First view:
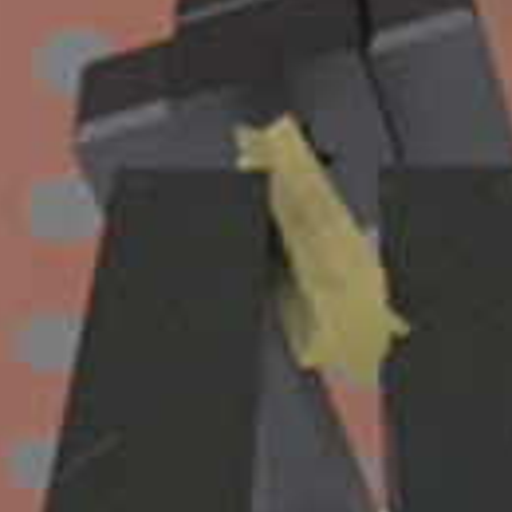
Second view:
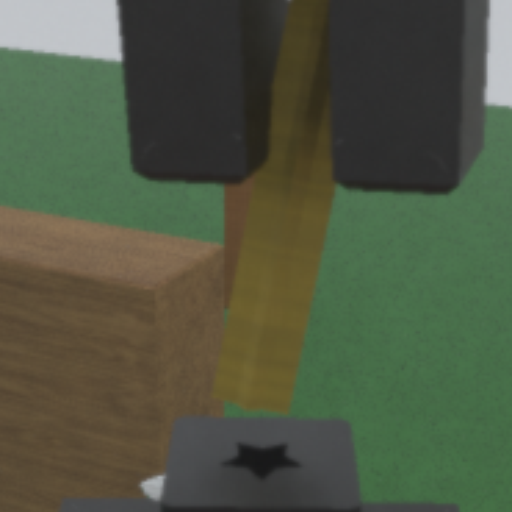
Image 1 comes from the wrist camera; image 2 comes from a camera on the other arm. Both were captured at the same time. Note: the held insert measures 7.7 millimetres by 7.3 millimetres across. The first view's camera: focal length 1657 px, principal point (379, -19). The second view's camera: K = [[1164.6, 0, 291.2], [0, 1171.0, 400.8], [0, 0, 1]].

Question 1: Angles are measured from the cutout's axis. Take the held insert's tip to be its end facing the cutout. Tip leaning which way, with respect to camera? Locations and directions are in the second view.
Toward the camera.
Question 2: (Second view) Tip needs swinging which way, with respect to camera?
Away from the camera.
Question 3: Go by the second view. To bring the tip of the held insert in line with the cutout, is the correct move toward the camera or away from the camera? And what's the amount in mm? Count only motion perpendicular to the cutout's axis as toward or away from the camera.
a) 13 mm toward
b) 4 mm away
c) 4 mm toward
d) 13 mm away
c
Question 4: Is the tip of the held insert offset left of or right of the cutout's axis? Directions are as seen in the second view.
Left
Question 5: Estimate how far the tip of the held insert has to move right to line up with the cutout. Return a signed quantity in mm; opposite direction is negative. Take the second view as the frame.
1
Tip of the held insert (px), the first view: (268, 155)
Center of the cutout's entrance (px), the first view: (292, 161)
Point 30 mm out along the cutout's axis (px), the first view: (306, 368)
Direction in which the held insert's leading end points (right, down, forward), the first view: [-0.18, -0.14, 0.97]
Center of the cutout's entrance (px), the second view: (262, 459)
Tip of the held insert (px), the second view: (251, 403)
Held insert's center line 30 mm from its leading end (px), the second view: (314, 93)
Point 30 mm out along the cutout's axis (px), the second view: (267, 148)
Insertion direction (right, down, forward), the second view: [-0.03, 0.91, 0.42]
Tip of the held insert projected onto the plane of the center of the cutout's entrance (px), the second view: (251, 441)
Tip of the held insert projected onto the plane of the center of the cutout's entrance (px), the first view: (267, 132)
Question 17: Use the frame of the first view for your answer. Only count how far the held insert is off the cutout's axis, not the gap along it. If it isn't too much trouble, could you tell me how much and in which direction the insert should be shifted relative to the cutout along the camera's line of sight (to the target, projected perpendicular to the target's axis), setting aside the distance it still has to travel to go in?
3 mm away from the camera
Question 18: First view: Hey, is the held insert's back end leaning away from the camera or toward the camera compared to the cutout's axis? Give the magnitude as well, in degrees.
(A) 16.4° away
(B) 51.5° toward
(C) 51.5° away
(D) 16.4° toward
D
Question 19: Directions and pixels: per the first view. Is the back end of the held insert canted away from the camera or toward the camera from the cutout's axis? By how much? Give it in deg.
Toward, 16.4°
